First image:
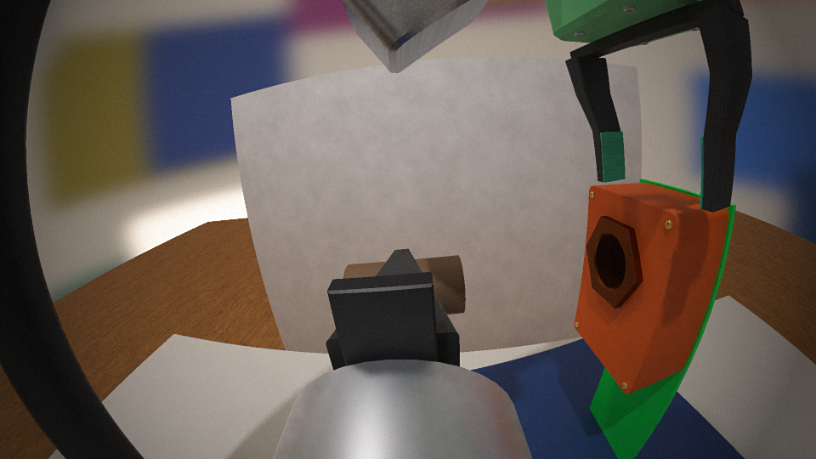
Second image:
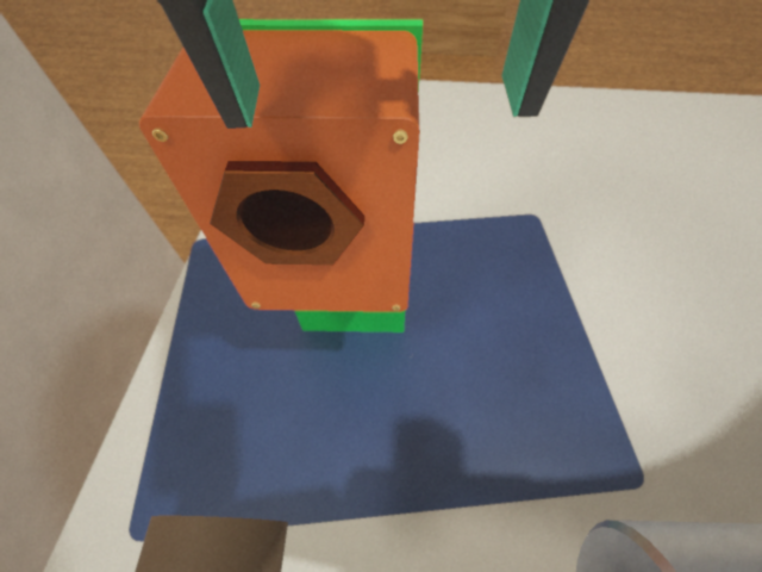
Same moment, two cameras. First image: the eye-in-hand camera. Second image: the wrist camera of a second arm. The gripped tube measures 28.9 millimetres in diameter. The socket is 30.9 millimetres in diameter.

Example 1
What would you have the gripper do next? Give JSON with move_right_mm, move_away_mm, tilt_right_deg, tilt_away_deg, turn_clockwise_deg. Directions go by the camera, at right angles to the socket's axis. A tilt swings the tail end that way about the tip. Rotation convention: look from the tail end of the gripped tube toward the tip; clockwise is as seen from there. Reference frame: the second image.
{"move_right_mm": 0.1, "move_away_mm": -0.3, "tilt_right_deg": 0, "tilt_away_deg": 0, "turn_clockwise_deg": 0}
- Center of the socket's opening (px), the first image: (608, 262)
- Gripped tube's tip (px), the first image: (460, 284)
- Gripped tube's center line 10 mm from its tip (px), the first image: (440, 286)
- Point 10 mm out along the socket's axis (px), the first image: (594, 264)
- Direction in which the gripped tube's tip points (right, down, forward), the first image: [1.00, -0.09, -0.03]
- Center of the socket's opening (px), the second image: (286, 225)
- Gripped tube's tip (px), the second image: (222, 519)
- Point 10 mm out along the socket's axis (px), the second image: (281, 248)
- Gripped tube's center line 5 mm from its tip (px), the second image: (216, 546)
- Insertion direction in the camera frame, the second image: [0.02, -0.84, 0.55]
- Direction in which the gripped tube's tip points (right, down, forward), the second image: [0.03, -0.84, 0.55]
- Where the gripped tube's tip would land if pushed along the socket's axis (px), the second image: (285, 225)
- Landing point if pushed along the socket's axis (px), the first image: (608, 262)
